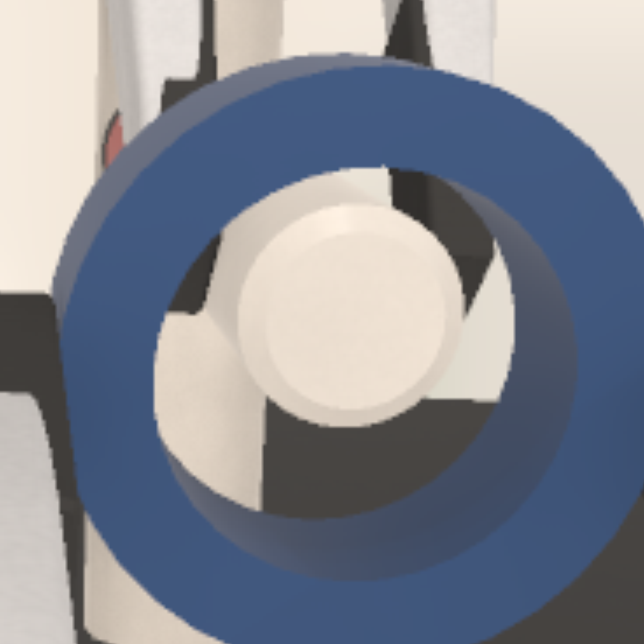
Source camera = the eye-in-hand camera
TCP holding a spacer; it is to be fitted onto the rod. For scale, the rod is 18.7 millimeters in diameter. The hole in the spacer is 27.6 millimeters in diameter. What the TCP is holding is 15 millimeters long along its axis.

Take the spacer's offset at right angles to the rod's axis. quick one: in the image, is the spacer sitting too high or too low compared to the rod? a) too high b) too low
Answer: a

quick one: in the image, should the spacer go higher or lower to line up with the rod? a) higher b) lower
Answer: b

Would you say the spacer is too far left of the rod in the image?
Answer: Yes

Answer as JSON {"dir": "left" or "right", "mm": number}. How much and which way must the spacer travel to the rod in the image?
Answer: {"dir": "right", "mm": 6.0}

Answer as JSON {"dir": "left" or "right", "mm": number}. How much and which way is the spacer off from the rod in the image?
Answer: {"dir": "left", "mm": 6.0}
